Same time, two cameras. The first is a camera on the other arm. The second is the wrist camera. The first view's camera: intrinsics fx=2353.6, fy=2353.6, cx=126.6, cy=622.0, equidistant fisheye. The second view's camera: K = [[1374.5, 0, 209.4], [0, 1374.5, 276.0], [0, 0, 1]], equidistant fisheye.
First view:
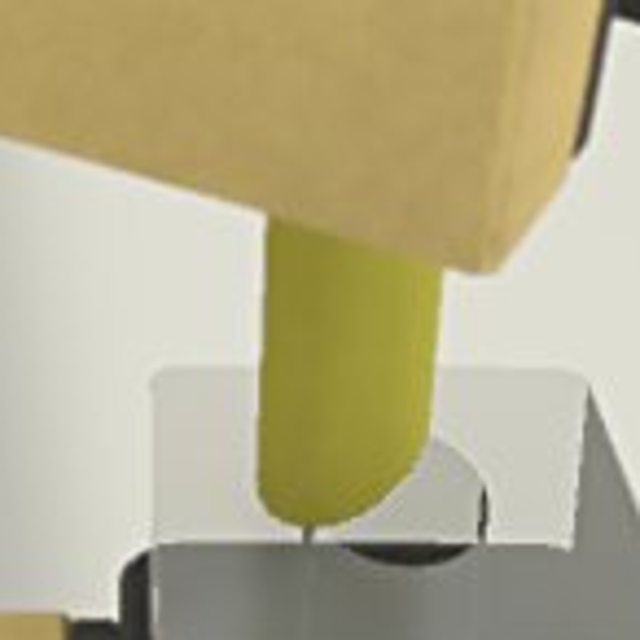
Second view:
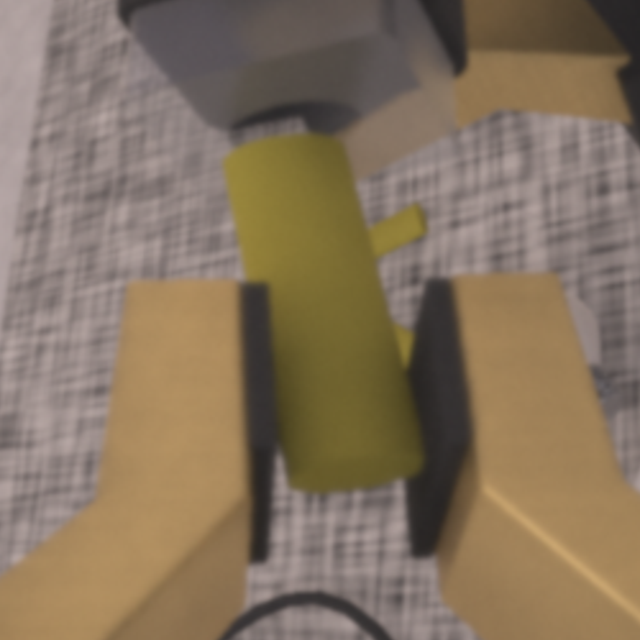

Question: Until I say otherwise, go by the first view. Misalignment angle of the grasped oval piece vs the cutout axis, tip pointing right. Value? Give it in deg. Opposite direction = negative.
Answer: -1
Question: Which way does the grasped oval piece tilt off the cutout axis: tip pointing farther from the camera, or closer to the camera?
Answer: farther
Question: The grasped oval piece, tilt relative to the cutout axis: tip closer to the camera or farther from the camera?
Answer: farther
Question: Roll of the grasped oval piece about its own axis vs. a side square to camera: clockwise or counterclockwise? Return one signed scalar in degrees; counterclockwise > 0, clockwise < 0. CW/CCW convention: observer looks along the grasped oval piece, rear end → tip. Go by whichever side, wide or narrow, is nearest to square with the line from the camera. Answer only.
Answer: -21
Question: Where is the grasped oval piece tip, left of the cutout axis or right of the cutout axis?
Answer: left
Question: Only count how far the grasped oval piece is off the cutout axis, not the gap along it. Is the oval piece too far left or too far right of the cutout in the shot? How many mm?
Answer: Left, 2.3 mm
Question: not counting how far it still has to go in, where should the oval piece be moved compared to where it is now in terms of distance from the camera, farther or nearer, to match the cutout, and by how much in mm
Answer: nearer, 1.5 mm
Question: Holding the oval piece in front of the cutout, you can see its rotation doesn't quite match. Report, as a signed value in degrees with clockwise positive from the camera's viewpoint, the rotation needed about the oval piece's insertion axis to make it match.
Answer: -27 degrees
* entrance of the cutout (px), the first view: (396, 492)
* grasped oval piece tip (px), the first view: (344, 445)
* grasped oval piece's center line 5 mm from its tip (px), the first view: (350, 348)
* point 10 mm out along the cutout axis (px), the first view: (409, 267)
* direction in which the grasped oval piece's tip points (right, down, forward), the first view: [0.01, 0.73, 0.69]
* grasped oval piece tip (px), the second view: (284, 156)
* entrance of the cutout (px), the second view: (294, 128)
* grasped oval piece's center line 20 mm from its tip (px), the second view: (328, 345)
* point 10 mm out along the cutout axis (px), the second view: (292, 225)
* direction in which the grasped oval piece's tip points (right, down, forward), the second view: [-0.15, -0.82, 0.55]
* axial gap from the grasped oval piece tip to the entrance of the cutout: 0.0013 m
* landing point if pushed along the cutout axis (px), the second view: (284, 145)
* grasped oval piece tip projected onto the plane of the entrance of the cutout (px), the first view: (343, 472)
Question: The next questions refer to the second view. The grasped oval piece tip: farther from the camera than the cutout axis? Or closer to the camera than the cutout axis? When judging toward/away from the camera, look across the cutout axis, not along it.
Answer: farther
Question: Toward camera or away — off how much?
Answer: 2.6 mm away from the camera.
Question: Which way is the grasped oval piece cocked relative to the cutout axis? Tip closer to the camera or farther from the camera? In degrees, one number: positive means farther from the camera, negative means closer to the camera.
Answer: 5
